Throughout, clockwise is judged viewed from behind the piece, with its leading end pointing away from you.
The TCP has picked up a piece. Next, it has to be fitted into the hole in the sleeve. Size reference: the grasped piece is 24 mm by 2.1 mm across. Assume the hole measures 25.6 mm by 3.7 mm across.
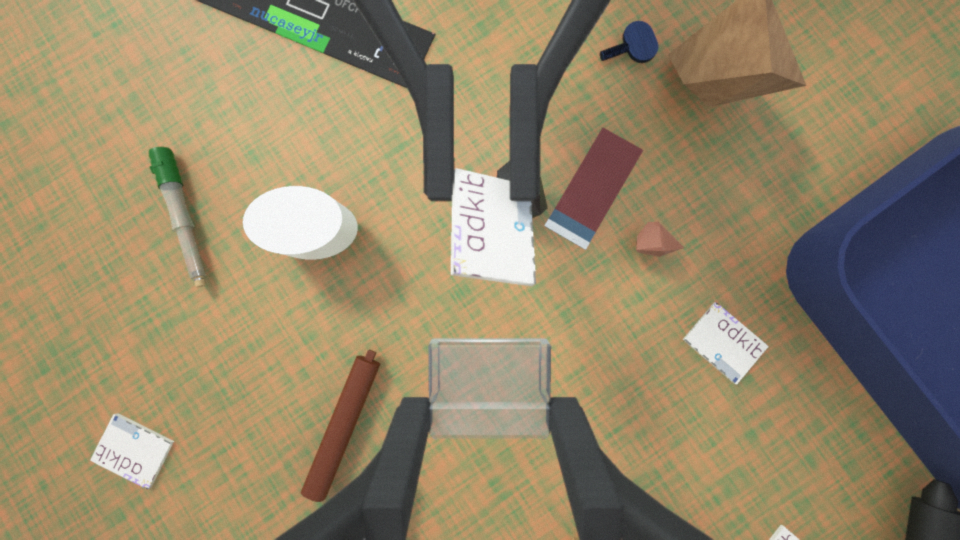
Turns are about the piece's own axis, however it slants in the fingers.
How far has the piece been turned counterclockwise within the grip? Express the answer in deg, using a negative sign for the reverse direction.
22
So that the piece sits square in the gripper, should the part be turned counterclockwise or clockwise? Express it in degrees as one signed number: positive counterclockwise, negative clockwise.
-22
